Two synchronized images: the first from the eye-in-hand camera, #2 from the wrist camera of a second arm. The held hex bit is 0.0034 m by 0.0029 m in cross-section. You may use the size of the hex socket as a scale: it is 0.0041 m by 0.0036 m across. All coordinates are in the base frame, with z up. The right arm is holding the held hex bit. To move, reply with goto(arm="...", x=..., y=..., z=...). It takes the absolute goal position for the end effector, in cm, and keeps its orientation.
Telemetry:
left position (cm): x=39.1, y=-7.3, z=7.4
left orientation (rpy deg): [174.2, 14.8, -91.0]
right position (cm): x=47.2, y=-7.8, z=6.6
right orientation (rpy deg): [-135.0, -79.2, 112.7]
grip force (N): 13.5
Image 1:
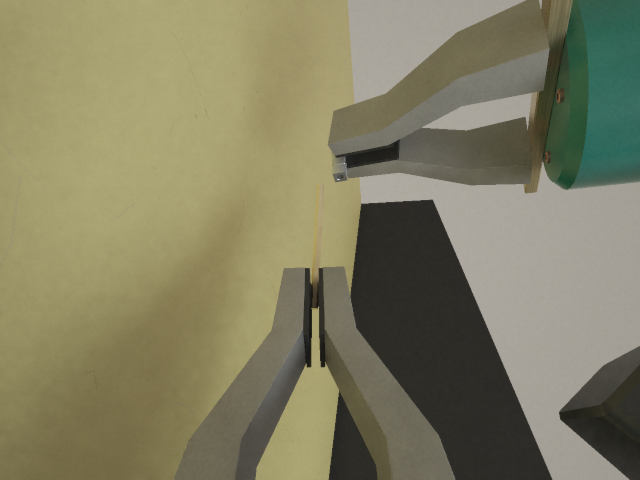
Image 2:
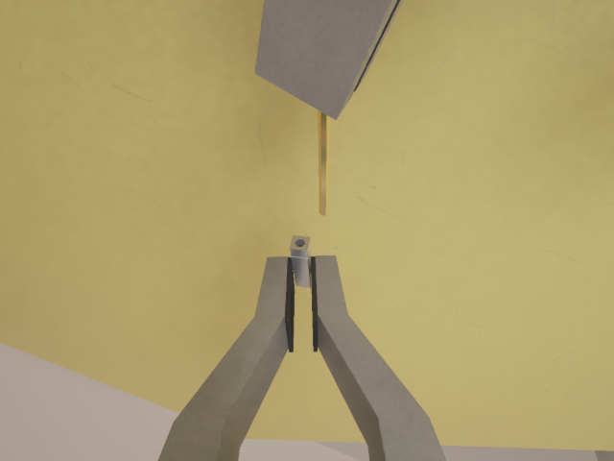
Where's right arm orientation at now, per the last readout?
[-135.0, -79.2, 112.7]
